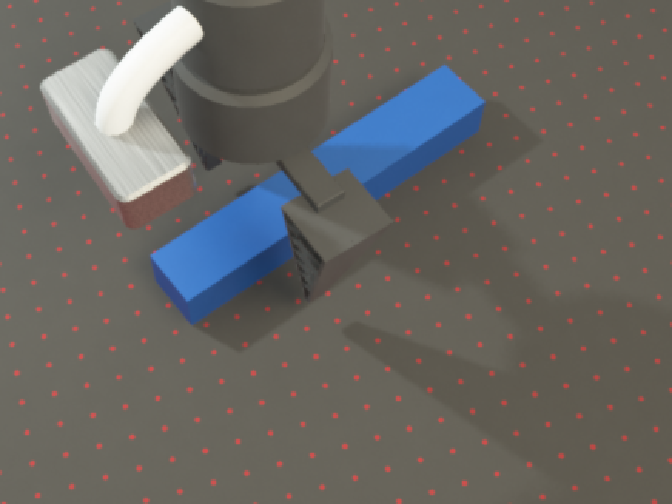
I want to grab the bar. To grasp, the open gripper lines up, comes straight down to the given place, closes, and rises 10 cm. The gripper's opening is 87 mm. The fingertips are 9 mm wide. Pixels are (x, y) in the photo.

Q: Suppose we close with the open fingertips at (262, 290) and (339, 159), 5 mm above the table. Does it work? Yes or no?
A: No
